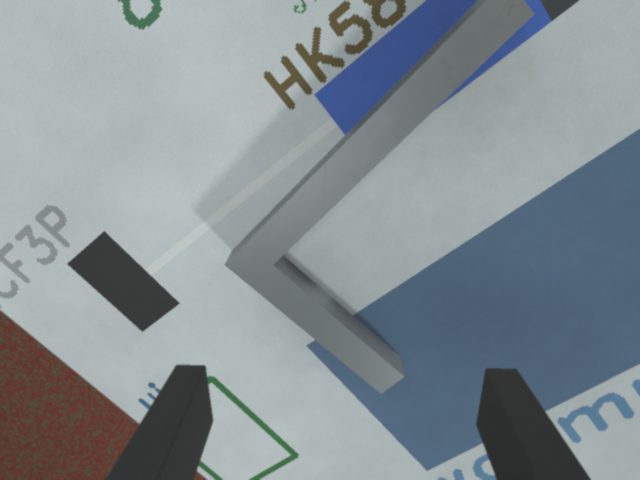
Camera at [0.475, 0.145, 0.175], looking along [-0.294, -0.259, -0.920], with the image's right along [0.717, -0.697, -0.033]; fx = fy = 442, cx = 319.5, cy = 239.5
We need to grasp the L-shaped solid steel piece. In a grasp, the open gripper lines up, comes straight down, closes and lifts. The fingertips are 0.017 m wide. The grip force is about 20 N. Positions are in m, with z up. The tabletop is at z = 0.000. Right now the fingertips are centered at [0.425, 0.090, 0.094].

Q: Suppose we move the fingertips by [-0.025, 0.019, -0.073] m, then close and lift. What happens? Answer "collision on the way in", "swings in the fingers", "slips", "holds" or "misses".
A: misses

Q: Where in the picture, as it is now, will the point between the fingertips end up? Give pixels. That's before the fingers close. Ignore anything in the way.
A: [260, 268]

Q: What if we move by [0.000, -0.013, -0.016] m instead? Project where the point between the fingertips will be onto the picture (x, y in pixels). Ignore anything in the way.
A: [374, 382]
